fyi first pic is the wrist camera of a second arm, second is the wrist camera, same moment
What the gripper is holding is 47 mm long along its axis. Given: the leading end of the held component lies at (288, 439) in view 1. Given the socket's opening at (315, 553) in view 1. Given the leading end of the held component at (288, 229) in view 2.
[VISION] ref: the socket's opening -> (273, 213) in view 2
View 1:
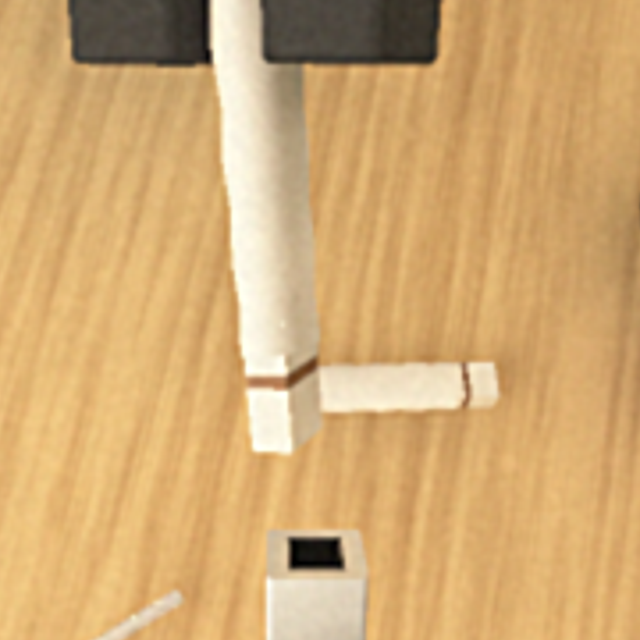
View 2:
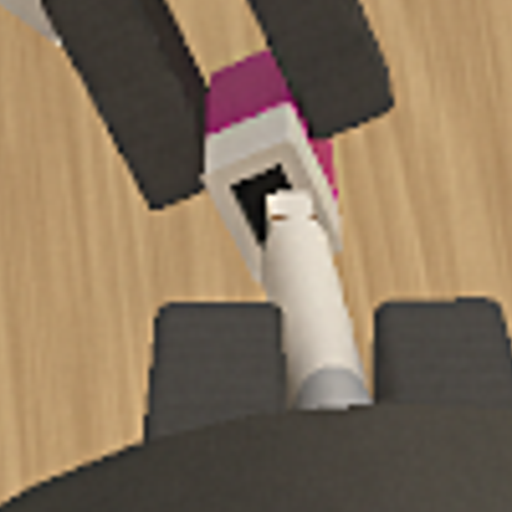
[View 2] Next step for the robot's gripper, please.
Swing the held component's rear end 4 degrees to the left and 3 degrees away from the viewer, pivoting on its leading end. Twist it 24 degrees anticlockwise, as seen from its rear end. Move the held component 1.5 mm to the left and 4.8 mm away from the viewer. Then slide it straight in.

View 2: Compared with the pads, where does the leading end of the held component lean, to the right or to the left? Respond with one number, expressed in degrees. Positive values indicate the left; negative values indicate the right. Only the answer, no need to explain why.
+4

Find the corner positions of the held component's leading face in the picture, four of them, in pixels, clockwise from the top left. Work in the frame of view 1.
(254, 451), (285, 427), (320, 429), (291, 453)

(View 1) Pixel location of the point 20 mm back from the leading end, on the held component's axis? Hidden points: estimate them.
(272, 229)

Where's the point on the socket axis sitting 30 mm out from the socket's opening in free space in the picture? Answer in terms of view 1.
(321, 267)

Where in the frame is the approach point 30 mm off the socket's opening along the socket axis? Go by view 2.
(276, 348)

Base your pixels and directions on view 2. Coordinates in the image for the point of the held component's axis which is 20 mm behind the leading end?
(307, 314)

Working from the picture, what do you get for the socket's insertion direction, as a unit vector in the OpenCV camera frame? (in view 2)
[0.01, -0.51, 0.86]

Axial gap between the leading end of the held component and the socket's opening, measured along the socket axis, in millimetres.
13.9 mm

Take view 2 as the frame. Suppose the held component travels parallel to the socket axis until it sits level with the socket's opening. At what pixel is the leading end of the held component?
(285, 173)

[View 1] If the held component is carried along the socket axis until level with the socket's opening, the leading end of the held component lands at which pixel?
(287, 566)

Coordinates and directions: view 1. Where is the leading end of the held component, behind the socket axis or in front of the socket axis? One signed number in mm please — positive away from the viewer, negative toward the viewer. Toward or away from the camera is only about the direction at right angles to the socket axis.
-4.0

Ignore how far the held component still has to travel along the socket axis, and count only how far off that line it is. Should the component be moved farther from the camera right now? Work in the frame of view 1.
Yes
